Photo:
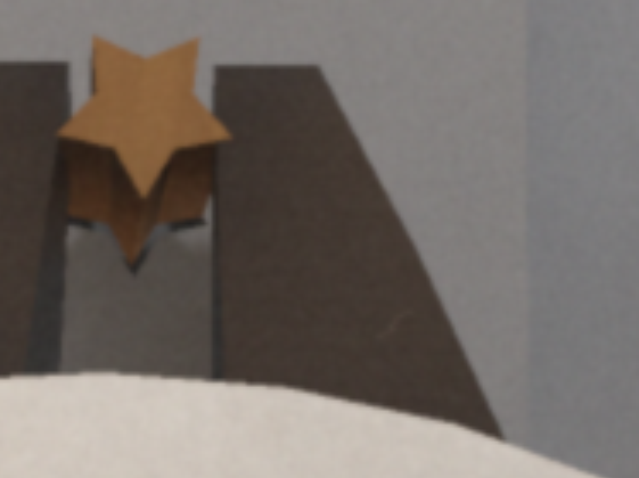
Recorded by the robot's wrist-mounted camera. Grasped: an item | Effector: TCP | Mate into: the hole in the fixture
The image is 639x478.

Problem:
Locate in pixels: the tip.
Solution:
(132, 191)

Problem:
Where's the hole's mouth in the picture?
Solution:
(134, 199)

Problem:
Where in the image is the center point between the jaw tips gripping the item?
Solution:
(141, 105)

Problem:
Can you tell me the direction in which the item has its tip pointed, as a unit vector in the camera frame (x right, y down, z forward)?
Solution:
[-0.03, 0.22, 0.98]

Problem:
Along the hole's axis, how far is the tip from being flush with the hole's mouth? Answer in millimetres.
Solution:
Unclear when looking along the axis: probably 4 to 22 mm. A look from the side would settle it.

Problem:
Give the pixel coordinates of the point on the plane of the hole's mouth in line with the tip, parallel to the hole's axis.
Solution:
(134, 197)

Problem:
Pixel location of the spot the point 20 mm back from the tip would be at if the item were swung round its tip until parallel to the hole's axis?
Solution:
(126, 172)

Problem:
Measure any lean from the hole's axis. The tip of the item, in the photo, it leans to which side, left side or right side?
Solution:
left

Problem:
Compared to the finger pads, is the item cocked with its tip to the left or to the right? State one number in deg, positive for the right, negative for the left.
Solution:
-2

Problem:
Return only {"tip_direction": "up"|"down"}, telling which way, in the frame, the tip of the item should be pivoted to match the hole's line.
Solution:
{"tip_direction": "up"}

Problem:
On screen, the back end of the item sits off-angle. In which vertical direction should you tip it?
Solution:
Down
